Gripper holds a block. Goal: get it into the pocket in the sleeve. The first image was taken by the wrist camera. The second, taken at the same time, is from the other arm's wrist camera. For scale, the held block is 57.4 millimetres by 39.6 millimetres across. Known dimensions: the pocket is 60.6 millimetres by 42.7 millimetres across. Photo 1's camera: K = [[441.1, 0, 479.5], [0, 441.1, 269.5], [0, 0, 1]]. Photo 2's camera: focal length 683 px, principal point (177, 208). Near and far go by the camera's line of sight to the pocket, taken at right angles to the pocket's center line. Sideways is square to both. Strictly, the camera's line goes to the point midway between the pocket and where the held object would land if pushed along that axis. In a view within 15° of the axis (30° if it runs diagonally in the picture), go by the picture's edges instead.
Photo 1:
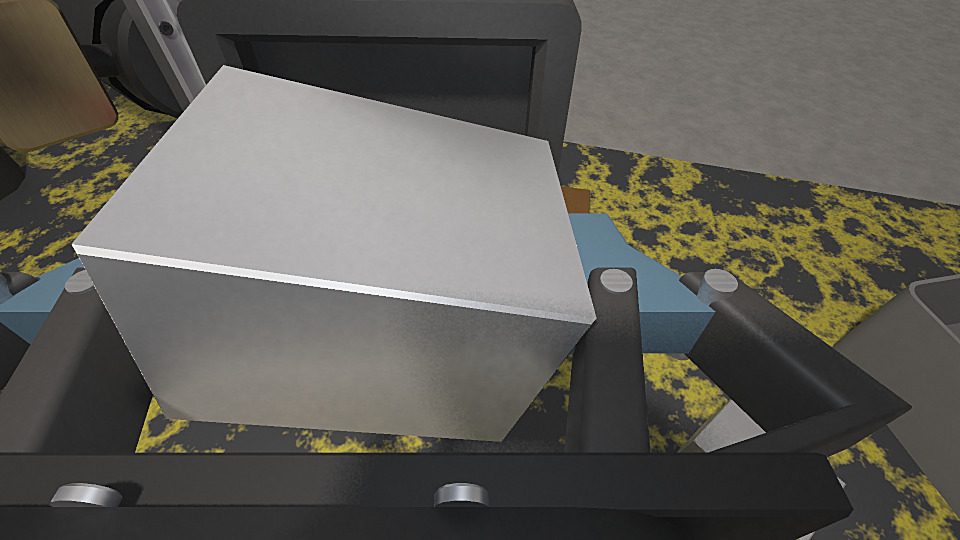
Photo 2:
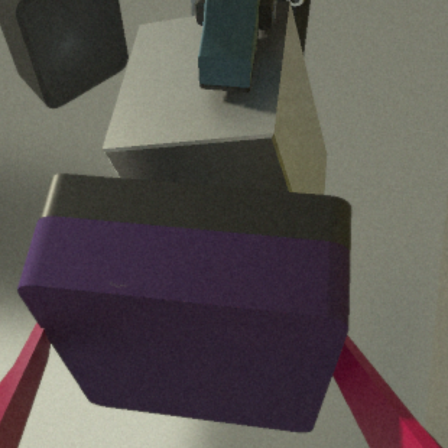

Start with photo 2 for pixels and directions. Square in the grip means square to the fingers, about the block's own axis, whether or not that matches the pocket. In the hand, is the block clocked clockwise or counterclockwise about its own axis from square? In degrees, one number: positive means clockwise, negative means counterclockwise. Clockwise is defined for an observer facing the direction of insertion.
15.5
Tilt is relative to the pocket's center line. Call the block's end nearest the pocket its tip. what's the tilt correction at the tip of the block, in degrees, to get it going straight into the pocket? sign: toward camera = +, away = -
-3.3°
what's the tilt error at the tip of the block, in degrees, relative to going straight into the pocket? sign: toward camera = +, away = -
+3.3°
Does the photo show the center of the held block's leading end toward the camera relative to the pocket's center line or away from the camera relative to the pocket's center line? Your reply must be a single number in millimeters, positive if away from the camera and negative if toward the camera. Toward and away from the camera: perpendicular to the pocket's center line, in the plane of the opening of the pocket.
-0.3
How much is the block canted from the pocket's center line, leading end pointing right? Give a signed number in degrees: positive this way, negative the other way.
-1.3
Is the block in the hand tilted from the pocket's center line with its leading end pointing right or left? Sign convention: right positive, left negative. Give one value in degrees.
-1.3
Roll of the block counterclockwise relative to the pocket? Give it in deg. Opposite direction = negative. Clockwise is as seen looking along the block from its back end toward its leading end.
-14.9
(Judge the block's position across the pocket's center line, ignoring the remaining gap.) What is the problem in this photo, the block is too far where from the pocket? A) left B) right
B
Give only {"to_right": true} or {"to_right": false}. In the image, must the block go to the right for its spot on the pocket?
{"to_right": false}
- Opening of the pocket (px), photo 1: (396, 144)
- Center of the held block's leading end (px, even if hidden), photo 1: (386, 191)
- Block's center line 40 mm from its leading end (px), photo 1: (358, 355)
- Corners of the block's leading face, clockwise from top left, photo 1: (229, 68), (543, 141), (488, 271), (251, 234)
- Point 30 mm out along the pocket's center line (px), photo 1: (372, 230)
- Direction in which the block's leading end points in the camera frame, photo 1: [-0.04, -0.73, 0.68]
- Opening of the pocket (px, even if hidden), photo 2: (204, 274)
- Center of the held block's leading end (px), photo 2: (219, 219)
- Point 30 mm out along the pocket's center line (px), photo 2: (219, 170)
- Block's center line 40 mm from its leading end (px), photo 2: (239, 101)
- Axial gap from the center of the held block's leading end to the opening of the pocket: 15.4 mm
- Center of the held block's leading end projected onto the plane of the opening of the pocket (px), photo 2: (212, 275)
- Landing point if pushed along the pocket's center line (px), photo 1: (396, 152)
